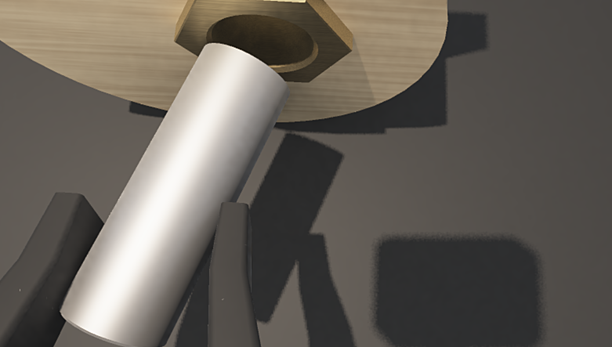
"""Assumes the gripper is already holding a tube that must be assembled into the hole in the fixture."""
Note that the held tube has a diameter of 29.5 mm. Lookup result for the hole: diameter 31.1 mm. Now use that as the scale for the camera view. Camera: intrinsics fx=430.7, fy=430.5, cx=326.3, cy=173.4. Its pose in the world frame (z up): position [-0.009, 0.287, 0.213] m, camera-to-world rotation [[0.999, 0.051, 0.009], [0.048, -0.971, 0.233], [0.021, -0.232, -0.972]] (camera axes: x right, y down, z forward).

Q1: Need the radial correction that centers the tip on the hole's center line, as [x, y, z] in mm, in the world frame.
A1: [5.0, 0.0, 4.6]
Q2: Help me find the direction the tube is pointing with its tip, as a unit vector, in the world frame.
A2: [0.36, 0.93, 0.01]
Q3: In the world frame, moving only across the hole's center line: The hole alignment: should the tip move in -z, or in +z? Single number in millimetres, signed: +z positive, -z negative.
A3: 4.6
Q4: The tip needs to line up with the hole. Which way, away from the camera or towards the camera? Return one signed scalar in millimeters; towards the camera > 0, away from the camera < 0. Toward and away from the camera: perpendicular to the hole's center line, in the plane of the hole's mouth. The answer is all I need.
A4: 5.5
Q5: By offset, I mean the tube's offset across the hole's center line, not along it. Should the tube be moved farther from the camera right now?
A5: No
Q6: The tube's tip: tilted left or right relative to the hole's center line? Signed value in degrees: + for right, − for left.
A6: 20.6
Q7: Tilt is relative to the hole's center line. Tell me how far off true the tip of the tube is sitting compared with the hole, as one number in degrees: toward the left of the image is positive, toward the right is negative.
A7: -20.6°
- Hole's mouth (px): [263, 47]
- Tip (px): [247, 73]
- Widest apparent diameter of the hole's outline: 103 px
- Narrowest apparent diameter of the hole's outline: 51 px
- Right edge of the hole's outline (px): [312, 54]
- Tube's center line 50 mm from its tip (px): [170, 218]
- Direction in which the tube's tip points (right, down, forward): [0.40, -0.89, 0.21]
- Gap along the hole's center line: 6.7 mm
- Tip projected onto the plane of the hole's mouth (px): [249, 53]
